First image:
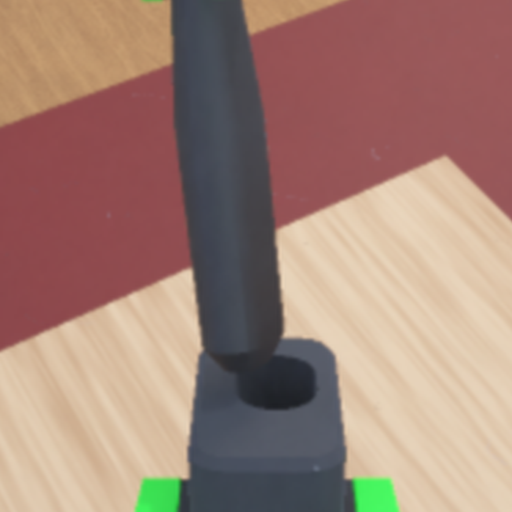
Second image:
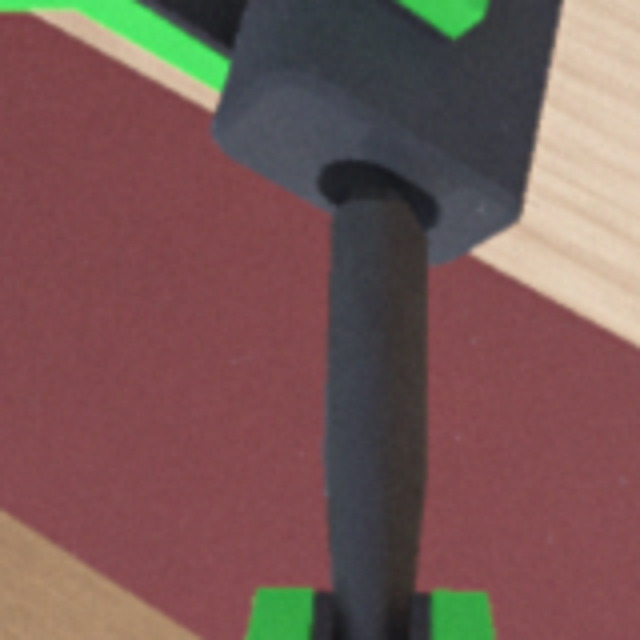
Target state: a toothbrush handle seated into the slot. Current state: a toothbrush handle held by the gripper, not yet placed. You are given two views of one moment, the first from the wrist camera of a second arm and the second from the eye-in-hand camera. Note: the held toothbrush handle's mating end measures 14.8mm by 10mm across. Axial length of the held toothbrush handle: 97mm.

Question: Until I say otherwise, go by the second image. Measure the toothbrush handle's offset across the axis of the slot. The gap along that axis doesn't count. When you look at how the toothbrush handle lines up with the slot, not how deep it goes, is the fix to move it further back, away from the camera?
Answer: Yes

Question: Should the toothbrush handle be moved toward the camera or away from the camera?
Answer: away from the camera

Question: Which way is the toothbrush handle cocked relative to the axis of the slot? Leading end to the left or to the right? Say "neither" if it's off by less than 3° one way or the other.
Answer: left

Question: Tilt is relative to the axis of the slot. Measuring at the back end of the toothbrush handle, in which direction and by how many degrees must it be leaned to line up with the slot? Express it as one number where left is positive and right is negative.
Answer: +10°

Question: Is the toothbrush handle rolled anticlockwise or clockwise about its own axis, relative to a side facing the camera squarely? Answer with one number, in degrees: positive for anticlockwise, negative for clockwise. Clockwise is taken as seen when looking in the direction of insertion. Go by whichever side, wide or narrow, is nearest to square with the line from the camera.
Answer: 26

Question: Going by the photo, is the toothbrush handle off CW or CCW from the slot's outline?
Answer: It's off 29° CW.

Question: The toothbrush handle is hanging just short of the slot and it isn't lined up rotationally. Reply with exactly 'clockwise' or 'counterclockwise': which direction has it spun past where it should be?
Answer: clockwise

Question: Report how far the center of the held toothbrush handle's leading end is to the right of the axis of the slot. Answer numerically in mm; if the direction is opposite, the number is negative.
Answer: 0
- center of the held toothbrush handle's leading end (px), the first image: (246, 362)
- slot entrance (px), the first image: (276, 381)
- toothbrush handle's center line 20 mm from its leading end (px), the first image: (232, 231)
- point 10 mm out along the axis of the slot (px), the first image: (276, 322)
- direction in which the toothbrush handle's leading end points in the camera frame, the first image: [0.10, 0.93, 0.35]
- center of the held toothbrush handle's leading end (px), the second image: (380, 205)
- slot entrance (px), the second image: (379, 198)
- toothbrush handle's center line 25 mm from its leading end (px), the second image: (377, 383)
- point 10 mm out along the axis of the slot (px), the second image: (363, 263)
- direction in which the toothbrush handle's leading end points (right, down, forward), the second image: [0.02, -0.90, 0.44]
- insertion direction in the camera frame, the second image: [0.20, -0.88, 0.44]
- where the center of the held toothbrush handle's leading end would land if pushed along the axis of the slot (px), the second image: (387, 178)
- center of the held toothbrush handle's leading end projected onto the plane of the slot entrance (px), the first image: (247, 387)

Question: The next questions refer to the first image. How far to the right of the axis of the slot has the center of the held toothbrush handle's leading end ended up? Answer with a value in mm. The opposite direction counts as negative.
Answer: -4

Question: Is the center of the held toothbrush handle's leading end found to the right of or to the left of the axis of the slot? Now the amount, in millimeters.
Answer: 4 mm left
